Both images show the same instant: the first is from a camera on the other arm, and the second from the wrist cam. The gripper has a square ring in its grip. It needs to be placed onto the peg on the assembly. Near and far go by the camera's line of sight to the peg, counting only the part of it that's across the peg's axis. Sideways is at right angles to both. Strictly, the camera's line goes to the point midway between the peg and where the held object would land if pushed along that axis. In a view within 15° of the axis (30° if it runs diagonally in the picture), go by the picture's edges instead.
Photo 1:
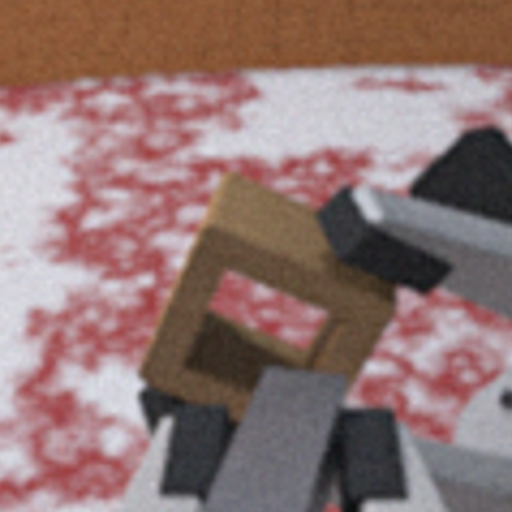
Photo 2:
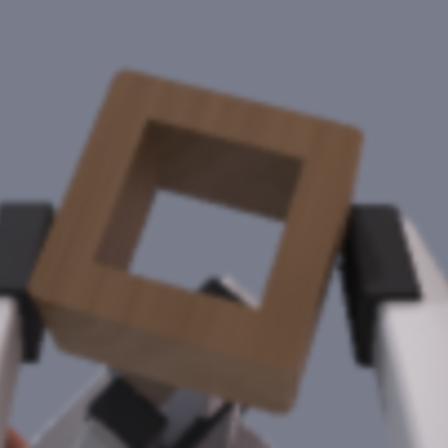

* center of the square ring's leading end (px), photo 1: (261, 344)
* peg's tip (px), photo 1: (305, 406)
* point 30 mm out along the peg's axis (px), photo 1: (337, 316)
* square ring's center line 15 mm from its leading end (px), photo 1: (273, 294)
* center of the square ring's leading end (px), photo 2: (206, 273)
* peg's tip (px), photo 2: (156, 355)
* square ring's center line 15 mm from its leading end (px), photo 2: (201, 223)
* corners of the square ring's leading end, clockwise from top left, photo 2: (131, 141), (354, 199), (290, 419), (50, 349)
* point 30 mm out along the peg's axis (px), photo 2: (148, 306)
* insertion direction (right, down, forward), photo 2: [-0.04, 0.32, 0.95]
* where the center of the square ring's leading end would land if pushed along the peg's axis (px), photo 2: (205, 306)
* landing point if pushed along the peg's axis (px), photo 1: (234, 402)
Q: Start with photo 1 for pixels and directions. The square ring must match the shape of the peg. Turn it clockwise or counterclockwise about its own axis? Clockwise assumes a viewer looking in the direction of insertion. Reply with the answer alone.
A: clockwise
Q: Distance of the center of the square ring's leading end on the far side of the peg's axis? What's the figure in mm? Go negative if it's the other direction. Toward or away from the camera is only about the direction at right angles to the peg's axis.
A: 3.7
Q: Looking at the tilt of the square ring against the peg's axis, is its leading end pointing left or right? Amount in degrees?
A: right, 6.3°
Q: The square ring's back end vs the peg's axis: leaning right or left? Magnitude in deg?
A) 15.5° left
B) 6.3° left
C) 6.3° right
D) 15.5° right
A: B
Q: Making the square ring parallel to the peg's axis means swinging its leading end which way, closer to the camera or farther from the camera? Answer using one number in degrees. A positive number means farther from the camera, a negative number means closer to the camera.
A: -5.3
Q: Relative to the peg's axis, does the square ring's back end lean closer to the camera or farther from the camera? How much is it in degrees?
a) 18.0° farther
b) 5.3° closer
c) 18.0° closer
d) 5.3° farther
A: b
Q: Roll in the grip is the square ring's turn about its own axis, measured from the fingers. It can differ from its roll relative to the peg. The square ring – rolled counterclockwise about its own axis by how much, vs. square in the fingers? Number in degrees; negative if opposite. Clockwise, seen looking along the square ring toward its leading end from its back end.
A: -17.1
